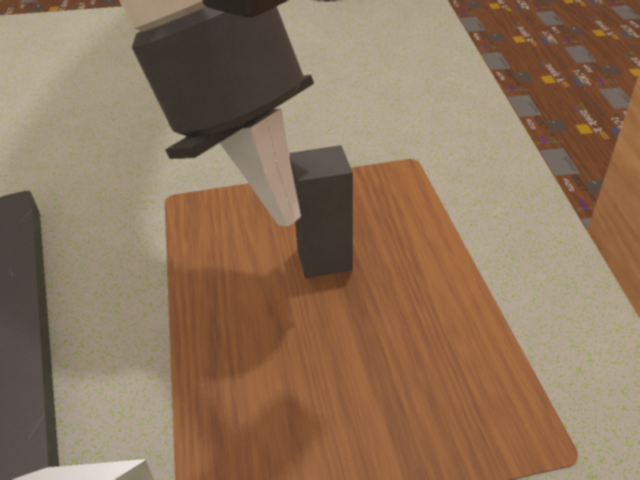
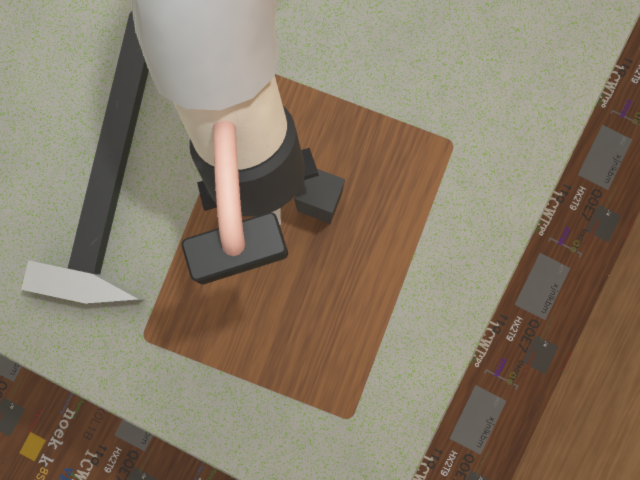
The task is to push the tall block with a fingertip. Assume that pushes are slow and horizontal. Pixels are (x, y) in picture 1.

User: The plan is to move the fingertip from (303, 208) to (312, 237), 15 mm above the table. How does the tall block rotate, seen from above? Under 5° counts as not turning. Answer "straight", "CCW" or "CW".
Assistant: CCW
